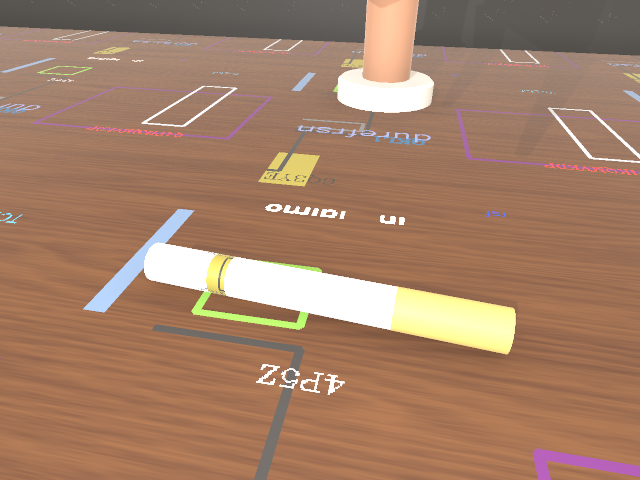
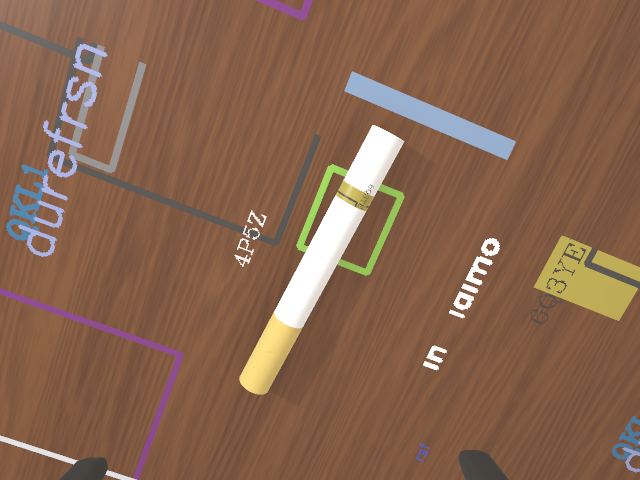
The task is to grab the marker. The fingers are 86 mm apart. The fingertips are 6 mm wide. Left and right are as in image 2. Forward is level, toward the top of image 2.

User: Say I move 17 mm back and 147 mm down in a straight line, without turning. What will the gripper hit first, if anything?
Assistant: The table
